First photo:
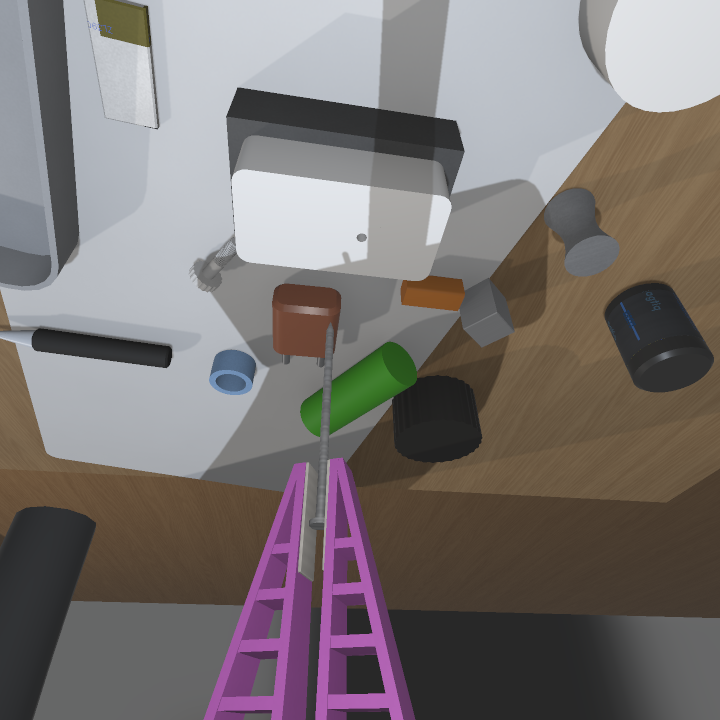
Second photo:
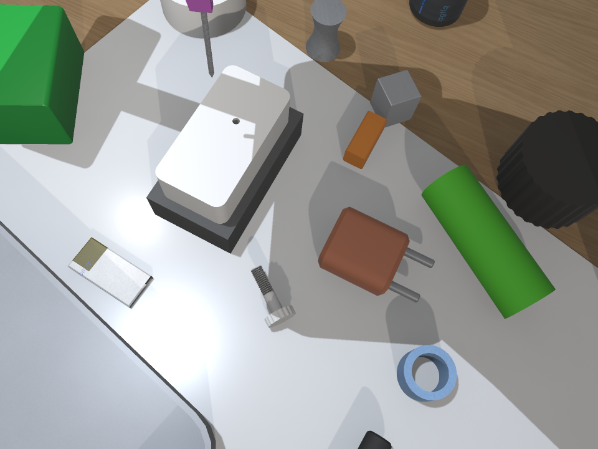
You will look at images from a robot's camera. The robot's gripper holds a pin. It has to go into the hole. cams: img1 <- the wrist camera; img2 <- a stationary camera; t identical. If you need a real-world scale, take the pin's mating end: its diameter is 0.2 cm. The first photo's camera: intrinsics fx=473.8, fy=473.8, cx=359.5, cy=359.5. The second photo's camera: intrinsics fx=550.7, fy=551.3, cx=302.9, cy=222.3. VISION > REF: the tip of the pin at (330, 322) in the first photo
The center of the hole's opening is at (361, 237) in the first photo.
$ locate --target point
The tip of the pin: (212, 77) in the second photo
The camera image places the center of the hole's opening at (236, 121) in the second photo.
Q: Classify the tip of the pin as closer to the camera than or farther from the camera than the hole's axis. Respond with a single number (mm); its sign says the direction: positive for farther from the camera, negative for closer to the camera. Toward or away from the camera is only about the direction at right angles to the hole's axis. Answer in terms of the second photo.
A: -6

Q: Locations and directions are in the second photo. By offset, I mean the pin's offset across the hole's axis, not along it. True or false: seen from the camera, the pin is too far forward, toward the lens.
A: True
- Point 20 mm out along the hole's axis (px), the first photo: (361, 278)
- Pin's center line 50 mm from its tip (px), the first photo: (321, 505)
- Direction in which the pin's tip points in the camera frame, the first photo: [0.00, -0.79, 0.62]
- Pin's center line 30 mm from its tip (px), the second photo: (205, 23)
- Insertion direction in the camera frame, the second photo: [-0.06, 0.35, 0.94]
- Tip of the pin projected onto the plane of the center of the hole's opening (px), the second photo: (220, 133)
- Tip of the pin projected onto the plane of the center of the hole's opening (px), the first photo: (335, 227)

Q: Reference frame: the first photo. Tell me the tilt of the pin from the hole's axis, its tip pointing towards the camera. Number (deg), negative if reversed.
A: 1
